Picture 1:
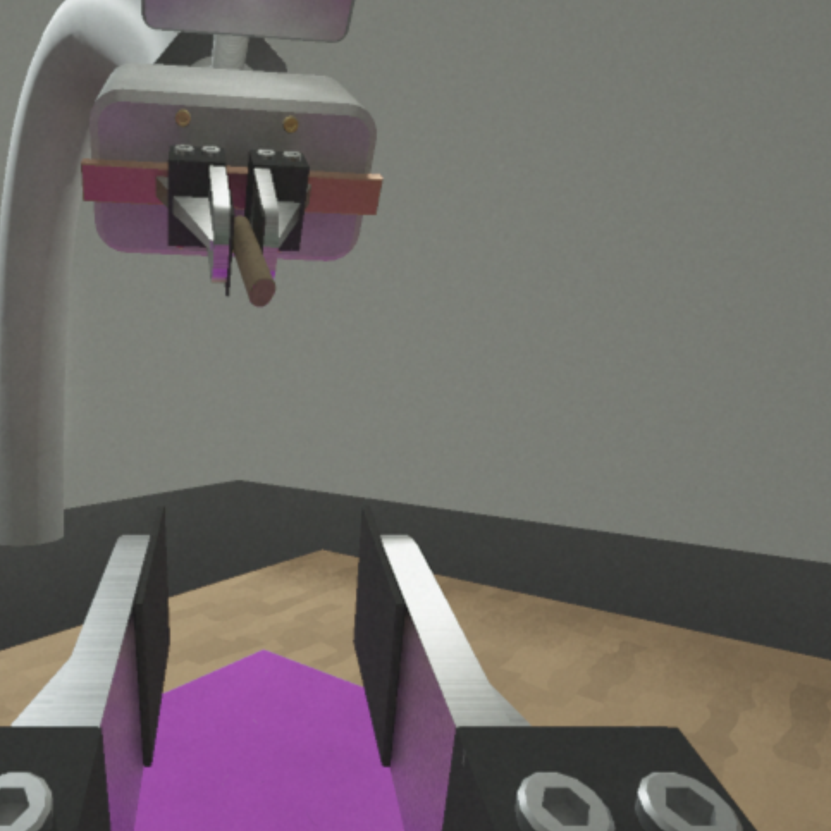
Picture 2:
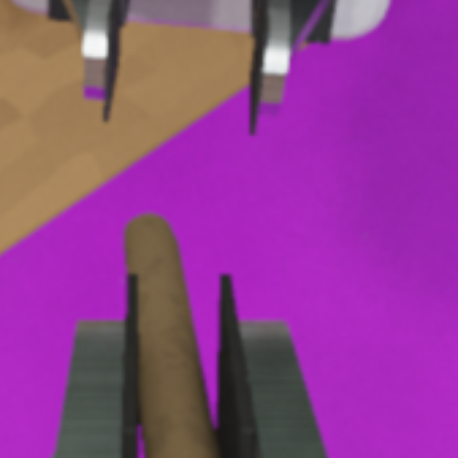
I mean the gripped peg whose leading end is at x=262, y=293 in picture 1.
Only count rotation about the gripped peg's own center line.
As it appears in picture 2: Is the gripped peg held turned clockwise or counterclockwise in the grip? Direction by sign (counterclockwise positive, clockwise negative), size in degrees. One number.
22
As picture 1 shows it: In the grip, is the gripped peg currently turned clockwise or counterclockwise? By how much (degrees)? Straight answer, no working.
clockwise, 22 degrees
